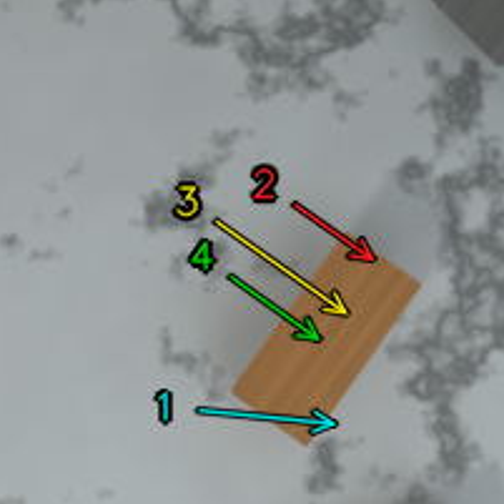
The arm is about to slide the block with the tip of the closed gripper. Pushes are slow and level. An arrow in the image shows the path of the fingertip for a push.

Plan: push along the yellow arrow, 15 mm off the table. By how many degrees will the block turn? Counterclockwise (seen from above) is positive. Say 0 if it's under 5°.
-37

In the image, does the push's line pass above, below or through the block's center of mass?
Above it

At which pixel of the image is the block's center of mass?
[324, 341]

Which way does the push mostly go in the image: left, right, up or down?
right

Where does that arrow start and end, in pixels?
From [216, 221] to [345, 312]
